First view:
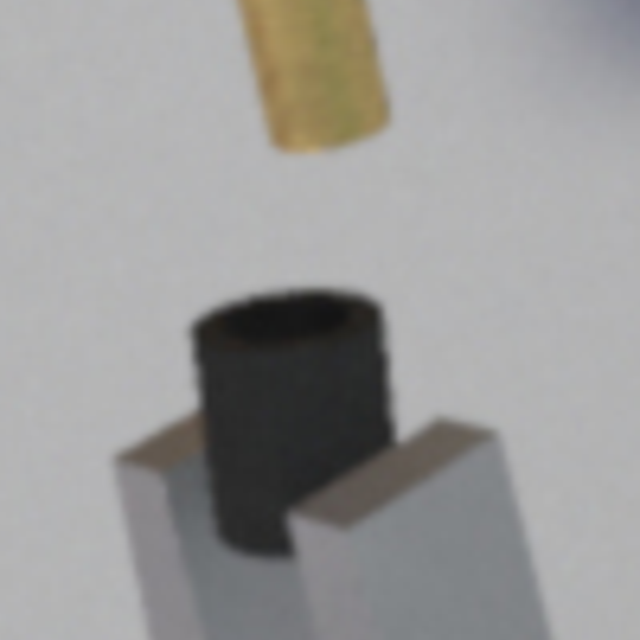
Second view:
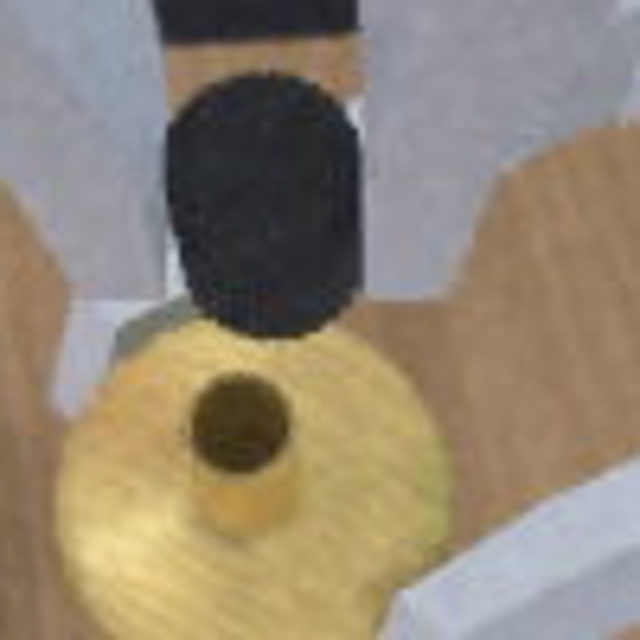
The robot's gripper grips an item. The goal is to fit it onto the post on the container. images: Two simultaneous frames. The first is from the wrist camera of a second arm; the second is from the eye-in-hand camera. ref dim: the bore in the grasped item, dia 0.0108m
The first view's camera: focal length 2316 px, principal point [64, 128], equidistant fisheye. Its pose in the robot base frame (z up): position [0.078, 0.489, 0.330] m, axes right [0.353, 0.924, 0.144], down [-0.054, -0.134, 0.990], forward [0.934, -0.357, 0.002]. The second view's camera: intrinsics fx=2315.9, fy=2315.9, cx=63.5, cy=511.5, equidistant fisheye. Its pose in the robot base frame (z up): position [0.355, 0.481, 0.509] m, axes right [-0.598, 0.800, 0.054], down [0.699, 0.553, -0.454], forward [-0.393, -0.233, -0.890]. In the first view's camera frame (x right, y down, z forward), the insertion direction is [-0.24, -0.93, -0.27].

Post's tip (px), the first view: [331, 131]
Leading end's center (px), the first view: [286, 319]
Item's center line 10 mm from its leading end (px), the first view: [299, 436]
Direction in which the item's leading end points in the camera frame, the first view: [-0.13, -0.97, -0.22]
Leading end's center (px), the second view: [273, 258]
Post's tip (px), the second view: [239, 427]
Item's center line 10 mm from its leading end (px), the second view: [266, 202]
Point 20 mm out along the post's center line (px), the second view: [226, 359]
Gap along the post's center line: 11.3 mm
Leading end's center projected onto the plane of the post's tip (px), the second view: [278, 301]
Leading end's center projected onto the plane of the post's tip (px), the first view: [256, 187]
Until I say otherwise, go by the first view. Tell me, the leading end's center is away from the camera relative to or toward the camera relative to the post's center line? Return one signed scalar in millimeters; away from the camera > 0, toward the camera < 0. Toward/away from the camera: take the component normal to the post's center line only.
-9.9
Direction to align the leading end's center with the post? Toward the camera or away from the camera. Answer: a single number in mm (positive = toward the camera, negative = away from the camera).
-9.9
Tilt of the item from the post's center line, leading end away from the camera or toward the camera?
Away
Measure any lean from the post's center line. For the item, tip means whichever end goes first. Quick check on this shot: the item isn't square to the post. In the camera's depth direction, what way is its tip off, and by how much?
Away from the camera, 4°
